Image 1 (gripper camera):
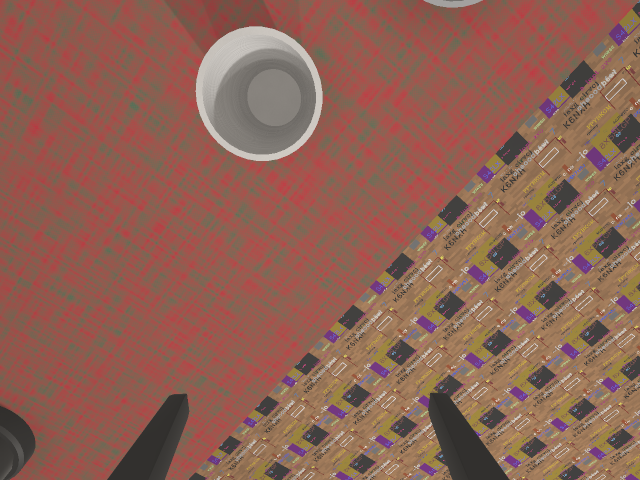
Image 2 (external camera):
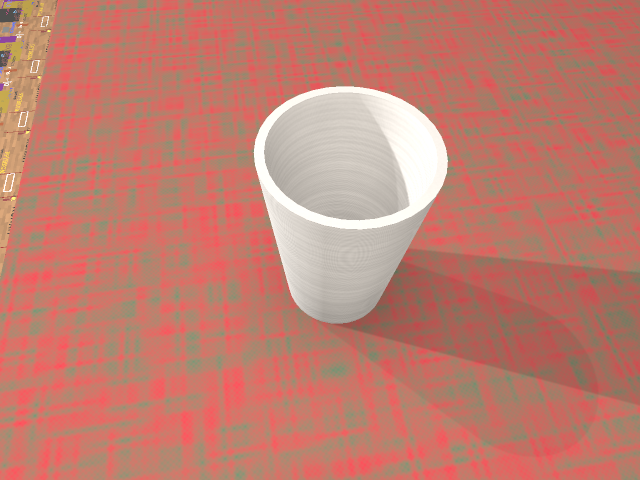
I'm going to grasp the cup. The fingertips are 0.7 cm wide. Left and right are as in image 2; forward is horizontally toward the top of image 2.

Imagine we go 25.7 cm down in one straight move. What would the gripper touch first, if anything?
The cup
